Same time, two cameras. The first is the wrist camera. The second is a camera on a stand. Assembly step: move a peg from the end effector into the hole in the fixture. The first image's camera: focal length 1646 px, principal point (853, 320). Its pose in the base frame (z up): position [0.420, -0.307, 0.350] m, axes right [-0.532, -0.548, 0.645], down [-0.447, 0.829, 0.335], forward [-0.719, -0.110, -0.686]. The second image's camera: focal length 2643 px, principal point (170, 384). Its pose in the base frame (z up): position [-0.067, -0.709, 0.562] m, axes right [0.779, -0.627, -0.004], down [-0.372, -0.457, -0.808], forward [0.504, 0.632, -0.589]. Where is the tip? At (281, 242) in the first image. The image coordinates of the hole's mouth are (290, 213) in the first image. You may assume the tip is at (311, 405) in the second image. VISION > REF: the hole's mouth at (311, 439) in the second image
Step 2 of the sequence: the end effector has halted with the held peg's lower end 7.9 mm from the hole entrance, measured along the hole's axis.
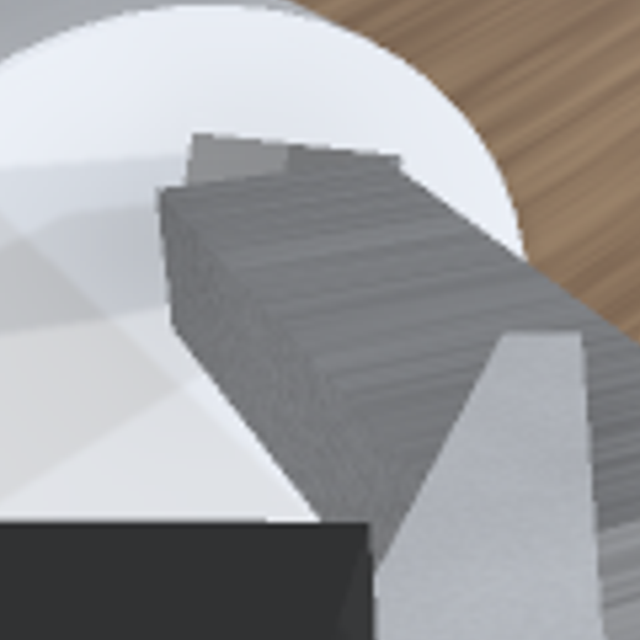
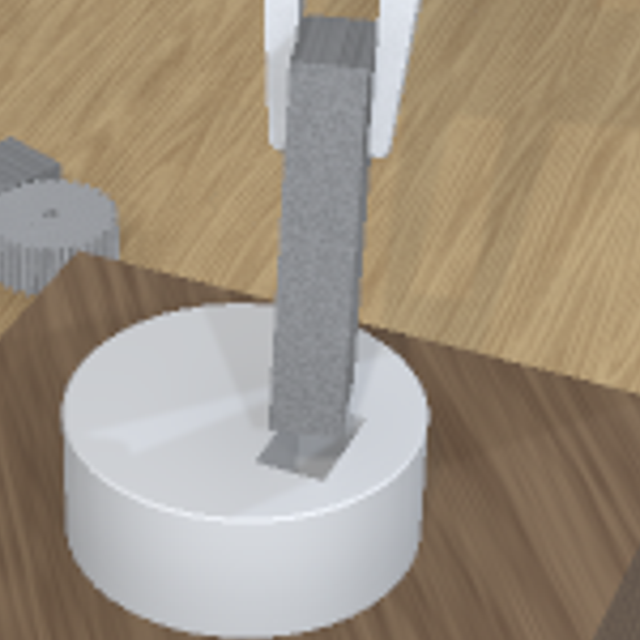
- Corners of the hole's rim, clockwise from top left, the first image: (192, 132), (403, 156), (377, 286), (167, 275)
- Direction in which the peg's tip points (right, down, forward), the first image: [-0.57, -0.34, 0.75]
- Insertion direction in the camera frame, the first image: [-0.65, -0.34, 0.69]
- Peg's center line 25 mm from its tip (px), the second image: (317, 322)
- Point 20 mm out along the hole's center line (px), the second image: (313, 378)
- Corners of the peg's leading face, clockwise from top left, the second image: (283, 373), (353, 381), (341, 438), (268, 430)
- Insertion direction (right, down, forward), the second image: [0.00, 0.81, 0.59]
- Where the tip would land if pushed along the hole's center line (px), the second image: (311, 429)
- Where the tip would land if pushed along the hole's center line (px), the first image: (257, 224)

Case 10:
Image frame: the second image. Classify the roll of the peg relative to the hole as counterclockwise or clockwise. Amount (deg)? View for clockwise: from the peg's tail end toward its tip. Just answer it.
15 degrees counterclockwise

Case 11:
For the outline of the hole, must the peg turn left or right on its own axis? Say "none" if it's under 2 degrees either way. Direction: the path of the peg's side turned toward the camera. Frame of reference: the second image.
Left

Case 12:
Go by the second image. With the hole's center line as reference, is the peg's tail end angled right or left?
Right

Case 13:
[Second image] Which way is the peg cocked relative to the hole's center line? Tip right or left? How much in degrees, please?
2 degrees left

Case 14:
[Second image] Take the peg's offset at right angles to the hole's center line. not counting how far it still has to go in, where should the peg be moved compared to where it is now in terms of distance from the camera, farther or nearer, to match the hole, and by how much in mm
nearer, 4.7 mm

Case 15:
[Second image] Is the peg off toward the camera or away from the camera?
away from the camera

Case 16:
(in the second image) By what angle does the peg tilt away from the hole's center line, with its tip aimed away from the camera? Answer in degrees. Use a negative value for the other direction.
-5

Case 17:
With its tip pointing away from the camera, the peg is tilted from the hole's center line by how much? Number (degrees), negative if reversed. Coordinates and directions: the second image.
-5
